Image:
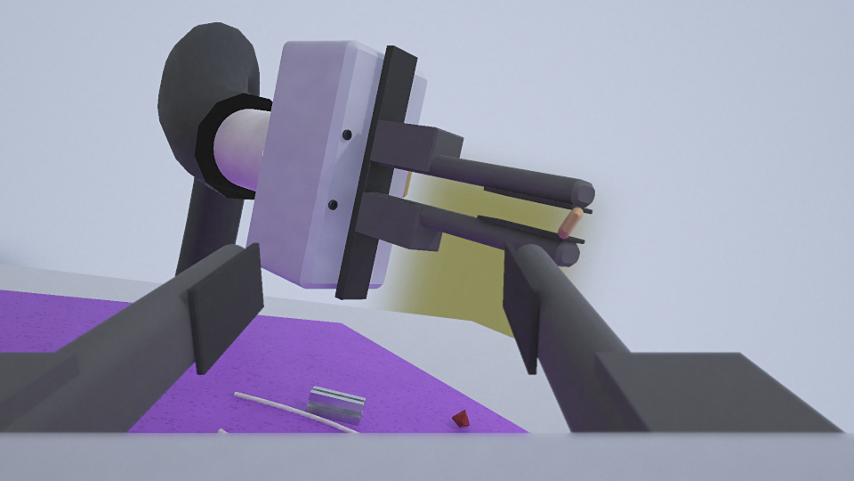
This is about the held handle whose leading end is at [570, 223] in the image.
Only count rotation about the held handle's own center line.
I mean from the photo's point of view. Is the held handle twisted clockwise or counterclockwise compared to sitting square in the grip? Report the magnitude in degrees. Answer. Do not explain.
Clockwise, 20 degrees
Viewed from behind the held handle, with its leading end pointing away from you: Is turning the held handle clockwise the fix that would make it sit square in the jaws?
Yes
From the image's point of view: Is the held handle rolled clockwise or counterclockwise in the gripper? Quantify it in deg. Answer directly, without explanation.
Clockwise, 20 degrees
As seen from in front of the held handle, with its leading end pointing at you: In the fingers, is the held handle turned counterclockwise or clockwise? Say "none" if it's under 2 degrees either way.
Clockwise
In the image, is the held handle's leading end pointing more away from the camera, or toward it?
Toward
